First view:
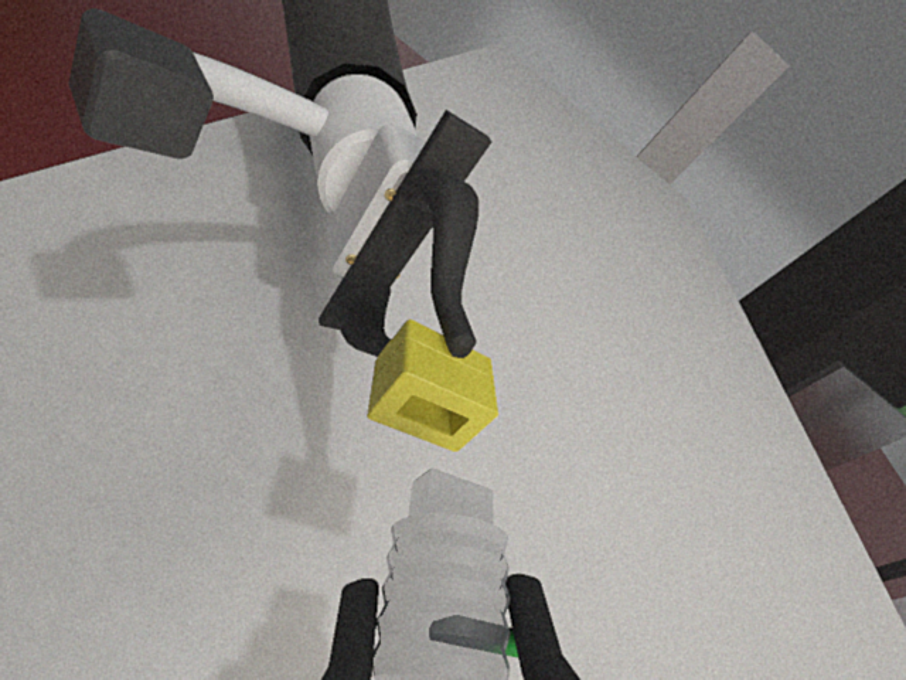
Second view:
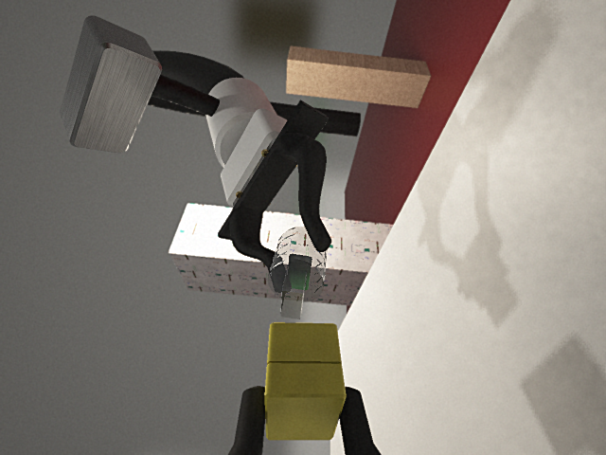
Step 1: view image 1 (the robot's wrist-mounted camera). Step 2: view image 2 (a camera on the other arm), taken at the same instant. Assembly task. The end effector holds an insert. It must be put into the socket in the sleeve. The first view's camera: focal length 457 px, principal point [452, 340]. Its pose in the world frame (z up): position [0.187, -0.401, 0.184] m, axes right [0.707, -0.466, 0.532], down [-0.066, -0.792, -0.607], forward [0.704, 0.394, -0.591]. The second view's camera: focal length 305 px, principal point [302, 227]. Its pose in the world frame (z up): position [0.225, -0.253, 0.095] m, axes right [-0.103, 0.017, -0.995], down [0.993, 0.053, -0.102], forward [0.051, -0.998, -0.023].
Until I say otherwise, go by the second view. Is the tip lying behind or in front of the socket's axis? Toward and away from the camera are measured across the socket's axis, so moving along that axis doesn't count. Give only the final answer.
Behind
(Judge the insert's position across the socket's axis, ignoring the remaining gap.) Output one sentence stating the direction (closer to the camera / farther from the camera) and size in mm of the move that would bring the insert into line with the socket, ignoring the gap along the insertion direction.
Move it 3.8 mm closer to the camera.
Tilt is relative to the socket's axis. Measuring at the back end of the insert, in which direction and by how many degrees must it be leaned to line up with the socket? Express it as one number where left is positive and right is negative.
+8°
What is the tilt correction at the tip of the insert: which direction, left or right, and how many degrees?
Right, 8°
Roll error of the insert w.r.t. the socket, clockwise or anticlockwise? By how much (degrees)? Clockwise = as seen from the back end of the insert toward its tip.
1 degree anticlockwise
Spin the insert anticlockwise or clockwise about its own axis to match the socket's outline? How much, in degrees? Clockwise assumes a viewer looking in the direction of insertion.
1 degree clockwise
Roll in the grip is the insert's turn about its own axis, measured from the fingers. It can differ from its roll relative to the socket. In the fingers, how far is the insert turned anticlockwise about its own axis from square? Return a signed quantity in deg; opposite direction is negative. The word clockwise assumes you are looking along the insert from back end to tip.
-29
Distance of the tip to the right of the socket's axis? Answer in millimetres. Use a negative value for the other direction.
-3.8
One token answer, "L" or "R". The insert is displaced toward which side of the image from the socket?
L
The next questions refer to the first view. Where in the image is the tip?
[453, 485]
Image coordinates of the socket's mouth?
[433, 416]
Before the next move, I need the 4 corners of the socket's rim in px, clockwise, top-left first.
[412, 394], [470, 418], [451, 437], [394, 414]
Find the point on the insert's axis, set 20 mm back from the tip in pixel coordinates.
[447, 570]
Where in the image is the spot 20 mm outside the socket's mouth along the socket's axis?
[432, 477]
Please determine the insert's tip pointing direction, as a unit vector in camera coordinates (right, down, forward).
[0.07, -0.73, 0.68]
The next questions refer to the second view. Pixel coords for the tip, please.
[291, 305]
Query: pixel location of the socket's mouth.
[301, 349]
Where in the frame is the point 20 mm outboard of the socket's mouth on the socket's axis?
[300, 305]
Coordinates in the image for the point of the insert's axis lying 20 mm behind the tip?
[297, 272]
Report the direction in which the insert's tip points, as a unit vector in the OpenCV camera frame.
[-0.12, 0.61, -0.79]
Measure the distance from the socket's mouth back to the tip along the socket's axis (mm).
22.9
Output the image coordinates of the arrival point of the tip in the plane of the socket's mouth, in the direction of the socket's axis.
[290, 354]
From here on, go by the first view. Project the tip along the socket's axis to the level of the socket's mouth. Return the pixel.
[451, 414]
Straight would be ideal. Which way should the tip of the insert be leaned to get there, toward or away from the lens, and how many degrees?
Away from the lens, 7°
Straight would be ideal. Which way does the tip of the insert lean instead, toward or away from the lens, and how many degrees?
Toward the lens, 7°
